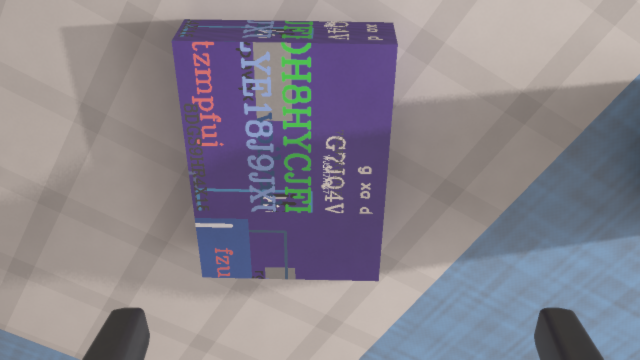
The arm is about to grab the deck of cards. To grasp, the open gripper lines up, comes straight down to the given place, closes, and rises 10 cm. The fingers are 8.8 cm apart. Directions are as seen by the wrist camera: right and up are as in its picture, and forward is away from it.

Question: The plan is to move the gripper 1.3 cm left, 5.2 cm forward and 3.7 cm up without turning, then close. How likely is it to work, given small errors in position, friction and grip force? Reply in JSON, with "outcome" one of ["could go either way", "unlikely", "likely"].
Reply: {"outcome": "could go either way"}

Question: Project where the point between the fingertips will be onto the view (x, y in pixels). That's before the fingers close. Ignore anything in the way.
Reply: (292, 165)

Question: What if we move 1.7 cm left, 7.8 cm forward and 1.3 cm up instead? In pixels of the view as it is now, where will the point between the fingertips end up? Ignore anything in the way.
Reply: (285, 235)

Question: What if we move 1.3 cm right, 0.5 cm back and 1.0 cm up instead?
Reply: (401, 280)

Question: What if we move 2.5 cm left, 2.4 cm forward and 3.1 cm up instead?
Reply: (242, 186)

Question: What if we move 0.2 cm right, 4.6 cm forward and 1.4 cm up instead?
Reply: (342, 242)

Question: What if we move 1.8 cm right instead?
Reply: (419, 323)

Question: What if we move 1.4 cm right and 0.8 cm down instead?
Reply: (400, 357)

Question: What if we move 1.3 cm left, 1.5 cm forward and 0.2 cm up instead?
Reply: (285, 300)
